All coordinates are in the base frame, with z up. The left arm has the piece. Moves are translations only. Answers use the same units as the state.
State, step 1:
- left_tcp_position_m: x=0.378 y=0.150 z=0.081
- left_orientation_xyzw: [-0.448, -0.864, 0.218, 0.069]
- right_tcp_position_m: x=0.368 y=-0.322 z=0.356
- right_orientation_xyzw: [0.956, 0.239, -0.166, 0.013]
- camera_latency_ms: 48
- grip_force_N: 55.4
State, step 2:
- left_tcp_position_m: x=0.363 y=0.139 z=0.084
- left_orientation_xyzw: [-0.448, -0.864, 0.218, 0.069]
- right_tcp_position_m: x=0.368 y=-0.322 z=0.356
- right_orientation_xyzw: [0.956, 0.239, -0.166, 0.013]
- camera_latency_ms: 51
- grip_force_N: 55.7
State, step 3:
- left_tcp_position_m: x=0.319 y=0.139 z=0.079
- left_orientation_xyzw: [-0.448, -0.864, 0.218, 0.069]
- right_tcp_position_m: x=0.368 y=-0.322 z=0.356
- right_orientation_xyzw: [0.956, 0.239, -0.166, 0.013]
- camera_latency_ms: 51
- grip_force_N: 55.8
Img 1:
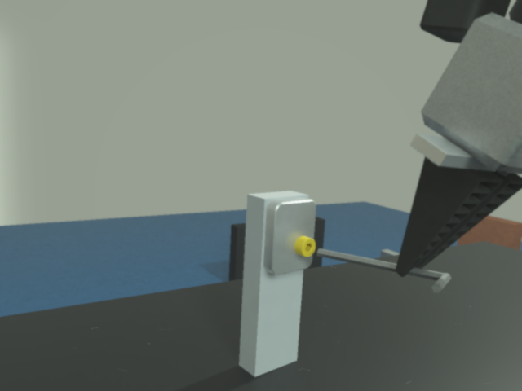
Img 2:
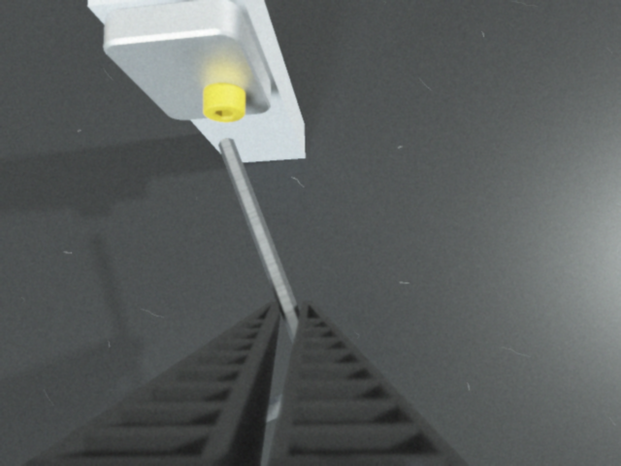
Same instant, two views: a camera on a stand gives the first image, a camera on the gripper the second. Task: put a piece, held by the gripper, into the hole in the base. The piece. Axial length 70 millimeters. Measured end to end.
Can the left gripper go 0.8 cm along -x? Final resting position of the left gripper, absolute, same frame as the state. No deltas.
x=0.311 y=0.139 z=0.079
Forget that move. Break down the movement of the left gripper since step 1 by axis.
x=-0.059 y=-0.011 z=-0.002
